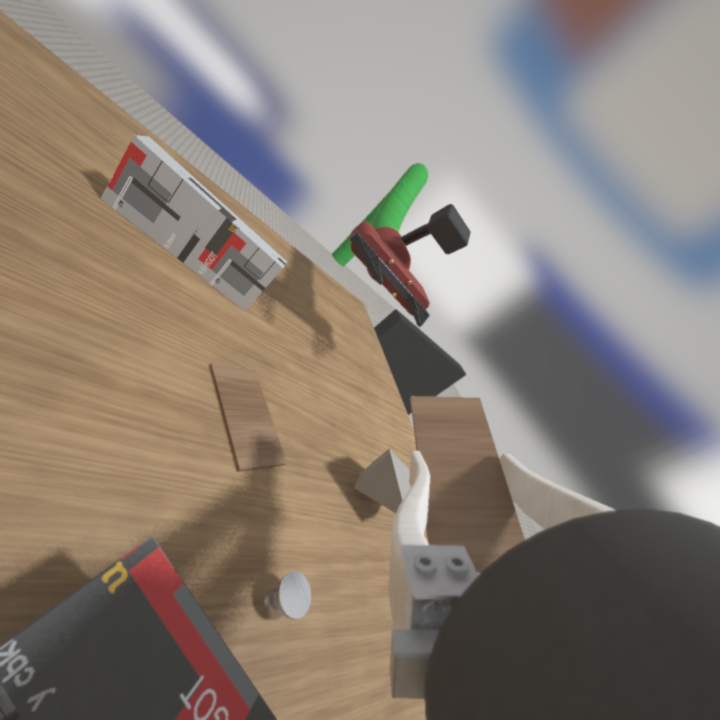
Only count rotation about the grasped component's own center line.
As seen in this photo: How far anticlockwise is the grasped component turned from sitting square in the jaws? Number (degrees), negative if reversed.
1
